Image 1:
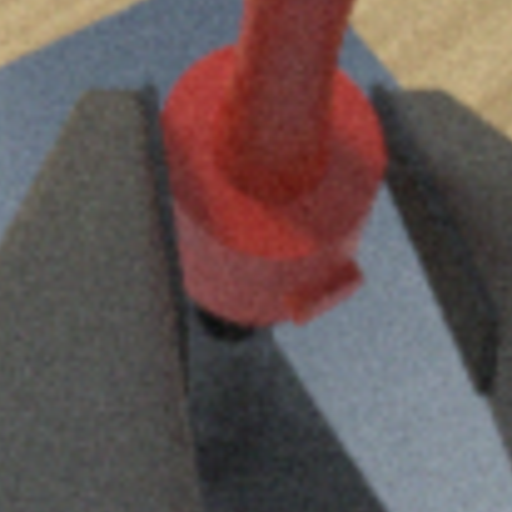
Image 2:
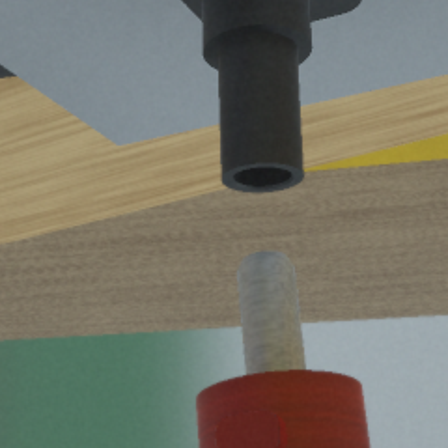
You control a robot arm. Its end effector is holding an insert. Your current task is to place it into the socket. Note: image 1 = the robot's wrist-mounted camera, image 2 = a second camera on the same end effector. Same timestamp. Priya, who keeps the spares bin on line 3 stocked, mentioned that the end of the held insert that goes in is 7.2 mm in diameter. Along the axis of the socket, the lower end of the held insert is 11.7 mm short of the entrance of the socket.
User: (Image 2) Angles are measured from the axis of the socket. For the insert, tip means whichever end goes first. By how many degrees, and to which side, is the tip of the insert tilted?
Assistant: 3° to the left

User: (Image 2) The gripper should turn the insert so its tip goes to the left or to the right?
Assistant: So the tip goes to the right.

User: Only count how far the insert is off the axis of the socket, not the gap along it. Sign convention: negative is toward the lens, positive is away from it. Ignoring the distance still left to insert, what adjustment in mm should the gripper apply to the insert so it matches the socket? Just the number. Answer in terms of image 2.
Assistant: 2.1

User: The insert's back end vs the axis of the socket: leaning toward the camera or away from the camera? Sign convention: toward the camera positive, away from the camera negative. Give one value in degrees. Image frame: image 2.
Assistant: +7

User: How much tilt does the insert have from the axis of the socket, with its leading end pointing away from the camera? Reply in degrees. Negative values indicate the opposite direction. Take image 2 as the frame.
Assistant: +7
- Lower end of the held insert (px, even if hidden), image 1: (244, 279)
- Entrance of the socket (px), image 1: (229, 308)
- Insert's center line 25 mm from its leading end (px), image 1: (261, 189)
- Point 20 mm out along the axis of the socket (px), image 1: (245, 223)
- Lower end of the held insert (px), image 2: (264, 260)
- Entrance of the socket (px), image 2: (262, 178)
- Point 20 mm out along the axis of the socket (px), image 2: (268, 329)
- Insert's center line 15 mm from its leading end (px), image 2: (276, 376)
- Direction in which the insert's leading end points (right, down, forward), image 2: [-0.04, -0.91, 0.42]
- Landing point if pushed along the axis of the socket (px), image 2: (261, 172)
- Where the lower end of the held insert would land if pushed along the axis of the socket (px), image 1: (234, 326)

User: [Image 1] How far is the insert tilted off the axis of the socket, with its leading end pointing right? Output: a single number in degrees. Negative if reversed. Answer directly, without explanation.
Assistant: 0
